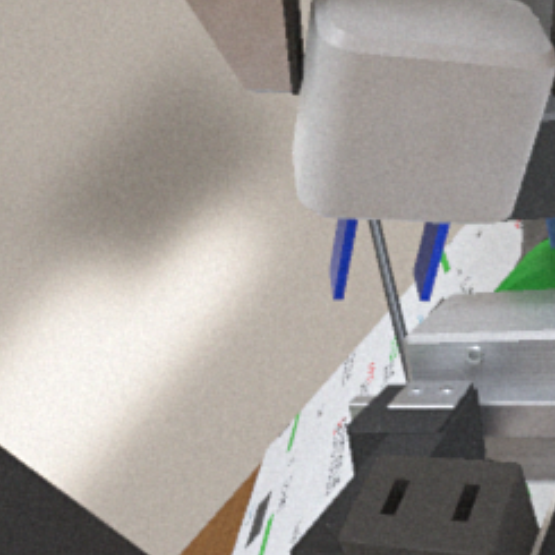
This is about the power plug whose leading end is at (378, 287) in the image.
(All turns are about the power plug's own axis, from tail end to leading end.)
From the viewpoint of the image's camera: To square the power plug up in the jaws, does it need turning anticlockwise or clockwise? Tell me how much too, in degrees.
Clockwise, 10 degrees
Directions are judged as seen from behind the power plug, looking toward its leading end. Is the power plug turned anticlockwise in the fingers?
Yes
